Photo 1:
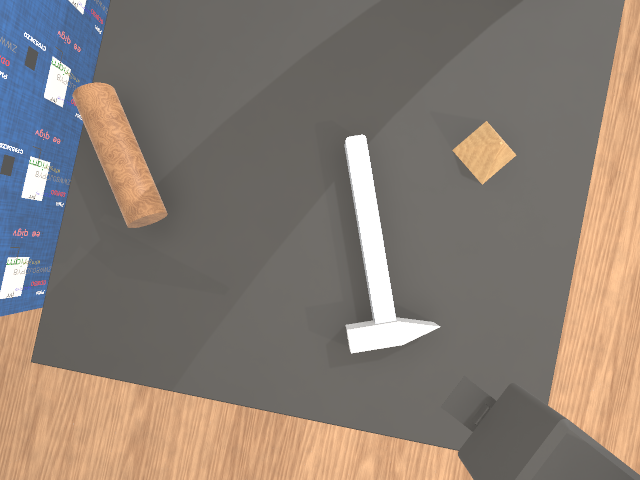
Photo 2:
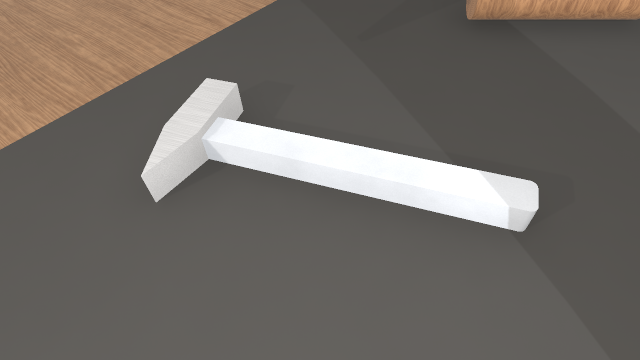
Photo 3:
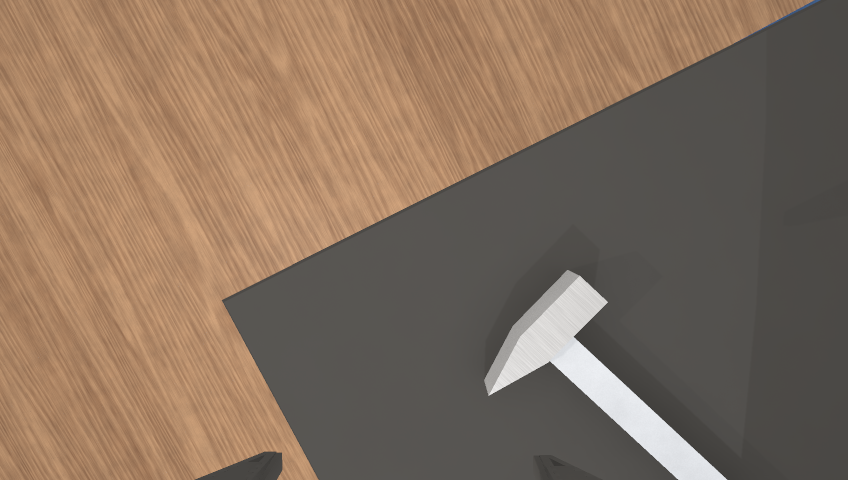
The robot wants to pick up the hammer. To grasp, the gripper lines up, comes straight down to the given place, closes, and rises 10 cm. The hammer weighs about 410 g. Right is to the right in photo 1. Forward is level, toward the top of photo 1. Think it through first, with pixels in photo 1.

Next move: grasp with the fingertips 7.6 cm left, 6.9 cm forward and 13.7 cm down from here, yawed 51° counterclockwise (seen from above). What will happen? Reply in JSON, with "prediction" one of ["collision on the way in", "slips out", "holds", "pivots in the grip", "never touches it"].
Open fingertips: (340, 317) and (421, 298)
Their height above the table: 0.8 cm
Way in: clear.
The fingers overlap it by 1.1 cm from their tips.
Width at the pads: 2.2 cm
Once gripped, the pads press on it head-on.
Weight: about 410 g
Center of mass: (382, 320), 1.3 cm horizontally from the middle of where it's gripped
The pads can hold that.
Answer: {"prediction": "holds"}
